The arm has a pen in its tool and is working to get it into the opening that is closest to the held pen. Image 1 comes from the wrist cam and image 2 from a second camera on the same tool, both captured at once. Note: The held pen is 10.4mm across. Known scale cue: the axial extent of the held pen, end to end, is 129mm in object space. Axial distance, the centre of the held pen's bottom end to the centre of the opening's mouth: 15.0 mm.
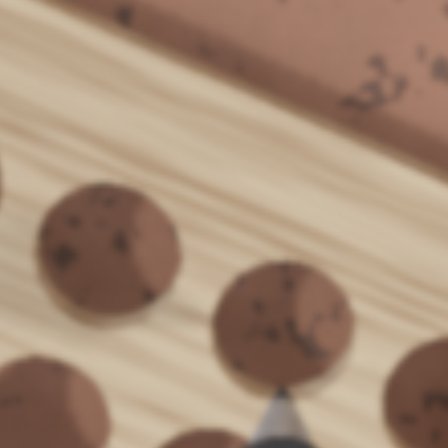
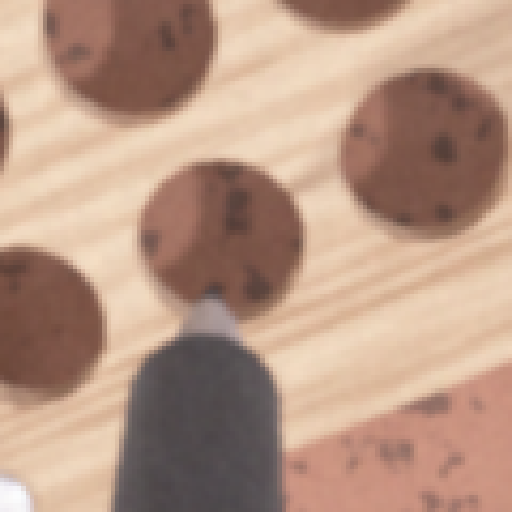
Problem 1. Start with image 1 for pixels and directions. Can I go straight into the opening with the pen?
Yes. It's lined up and straight, so push it straight in.
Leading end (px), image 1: (282, 391)
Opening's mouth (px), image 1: (283, 332)
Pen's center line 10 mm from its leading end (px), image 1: (281, 430)
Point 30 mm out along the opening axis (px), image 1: (281, 443)
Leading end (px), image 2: (211, 294)
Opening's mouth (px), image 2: (221, 244)
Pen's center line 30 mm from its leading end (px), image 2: (202, 435)
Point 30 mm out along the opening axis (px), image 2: (214, 365)
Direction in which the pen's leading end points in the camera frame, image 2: [0.00, -0.47, 0.88]
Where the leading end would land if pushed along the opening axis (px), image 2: (214, 239)
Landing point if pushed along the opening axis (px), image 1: (283, 339)
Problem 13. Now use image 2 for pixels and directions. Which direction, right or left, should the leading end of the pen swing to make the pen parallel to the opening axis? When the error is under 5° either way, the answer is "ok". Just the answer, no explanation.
ok
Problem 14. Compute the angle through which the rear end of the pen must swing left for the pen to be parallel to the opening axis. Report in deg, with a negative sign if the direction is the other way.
0
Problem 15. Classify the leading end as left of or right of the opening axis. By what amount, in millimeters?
Left, 1 mm
